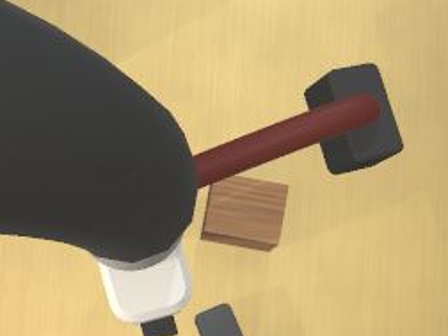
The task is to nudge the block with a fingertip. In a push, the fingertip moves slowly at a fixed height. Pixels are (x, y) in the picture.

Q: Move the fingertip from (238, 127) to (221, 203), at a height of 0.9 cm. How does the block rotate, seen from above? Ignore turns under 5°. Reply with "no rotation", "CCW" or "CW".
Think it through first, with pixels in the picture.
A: In the picture, it goes mostly down.
The center of mass is at (242, 213).
The push's line passes left of the center of mass.
Pushing down, left of the center of mass, turns it counterclockwise.
Answer: CCW
